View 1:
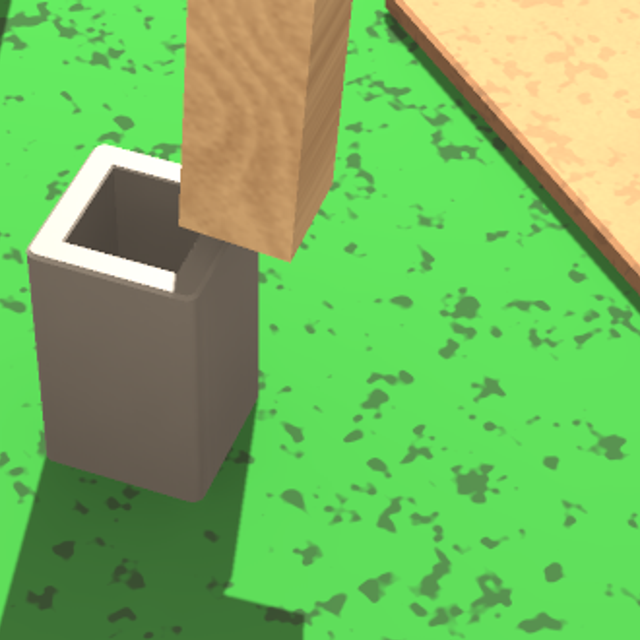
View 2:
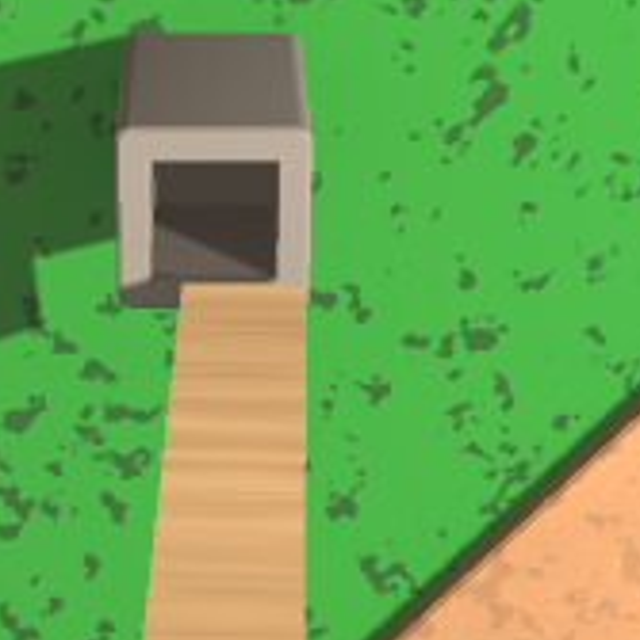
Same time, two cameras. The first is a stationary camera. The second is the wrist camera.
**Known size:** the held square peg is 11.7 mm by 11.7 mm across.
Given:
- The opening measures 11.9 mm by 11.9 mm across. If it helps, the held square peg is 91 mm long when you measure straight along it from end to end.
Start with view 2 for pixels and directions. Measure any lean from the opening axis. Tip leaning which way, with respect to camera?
Toward the camera.
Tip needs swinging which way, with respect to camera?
Away from the camera.
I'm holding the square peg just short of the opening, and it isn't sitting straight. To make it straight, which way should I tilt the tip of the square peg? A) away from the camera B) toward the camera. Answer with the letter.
A
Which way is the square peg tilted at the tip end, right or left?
Right
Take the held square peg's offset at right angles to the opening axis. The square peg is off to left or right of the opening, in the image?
Right
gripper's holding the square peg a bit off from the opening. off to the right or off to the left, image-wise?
to the right
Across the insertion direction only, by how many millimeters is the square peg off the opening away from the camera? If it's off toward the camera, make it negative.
+11 mm
